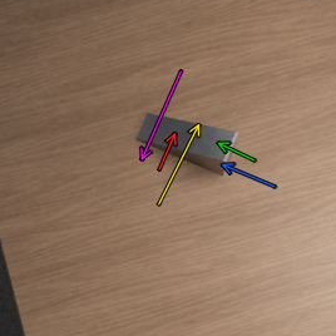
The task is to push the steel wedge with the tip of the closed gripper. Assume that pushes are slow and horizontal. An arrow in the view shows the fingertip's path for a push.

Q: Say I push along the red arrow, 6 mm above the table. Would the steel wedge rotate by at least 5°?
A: Yes.
